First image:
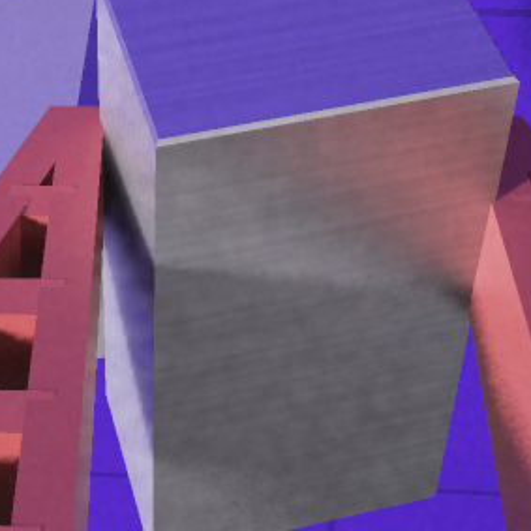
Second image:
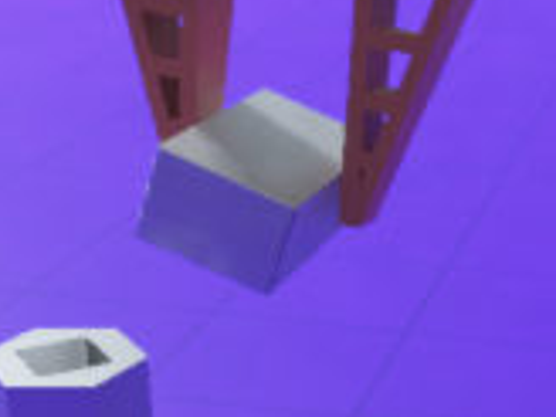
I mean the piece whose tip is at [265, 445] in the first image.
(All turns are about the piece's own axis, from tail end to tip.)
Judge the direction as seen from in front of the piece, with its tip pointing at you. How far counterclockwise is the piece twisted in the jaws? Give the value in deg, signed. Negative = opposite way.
-15

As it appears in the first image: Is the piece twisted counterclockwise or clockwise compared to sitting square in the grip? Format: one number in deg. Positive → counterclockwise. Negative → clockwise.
+15

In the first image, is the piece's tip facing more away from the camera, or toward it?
Away

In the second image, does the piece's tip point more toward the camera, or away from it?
Toward

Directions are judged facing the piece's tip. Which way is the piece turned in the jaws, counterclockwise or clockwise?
Clockwise

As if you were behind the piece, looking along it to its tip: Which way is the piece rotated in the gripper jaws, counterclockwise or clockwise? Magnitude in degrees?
15° counterclockwise
